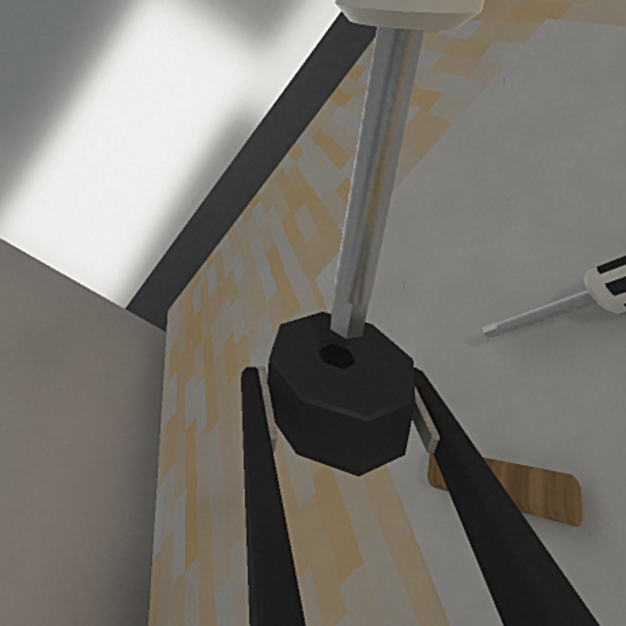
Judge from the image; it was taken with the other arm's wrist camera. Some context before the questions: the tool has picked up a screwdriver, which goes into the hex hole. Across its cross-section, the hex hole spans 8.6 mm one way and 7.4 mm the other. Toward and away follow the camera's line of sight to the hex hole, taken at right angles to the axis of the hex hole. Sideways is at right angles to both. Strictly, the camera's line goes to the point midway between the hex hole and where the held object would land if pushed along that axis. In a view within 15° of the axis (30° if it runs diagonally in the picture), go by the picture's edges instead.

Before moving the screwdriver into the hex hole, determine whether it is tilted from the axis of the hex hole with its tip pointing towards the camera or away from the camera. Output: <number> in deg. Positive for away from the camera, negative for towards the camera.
1

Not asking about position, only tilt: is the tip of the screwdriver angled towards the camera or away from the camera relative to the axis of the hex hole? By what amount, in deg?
Away, 1 degree

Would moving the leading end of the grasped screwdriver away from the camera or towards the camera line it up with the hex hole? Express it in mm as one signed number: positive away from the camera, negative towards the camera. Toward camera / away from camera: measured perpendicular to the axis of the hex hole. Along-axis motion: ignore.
1.4

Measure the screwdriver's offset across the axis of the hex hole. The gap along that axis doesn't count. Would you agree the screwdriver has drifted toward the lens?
Yes

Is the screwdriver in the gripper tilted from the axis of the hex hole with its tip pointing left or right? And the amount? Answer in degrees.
Left, 2 degrees

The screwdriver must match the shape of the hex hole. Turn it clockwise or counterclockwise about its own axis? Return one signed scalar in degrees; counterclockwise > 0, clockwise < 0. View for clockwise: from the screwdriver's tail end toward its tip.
17
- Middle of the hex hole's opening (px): (337, 352)
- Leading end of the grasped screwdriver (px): (345, 328)
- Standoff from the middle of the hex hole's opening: 8.5 mm
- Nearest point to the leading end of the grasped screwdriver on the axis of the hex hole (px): (341, 323)
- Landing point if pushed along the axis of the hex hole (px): (341, 358)
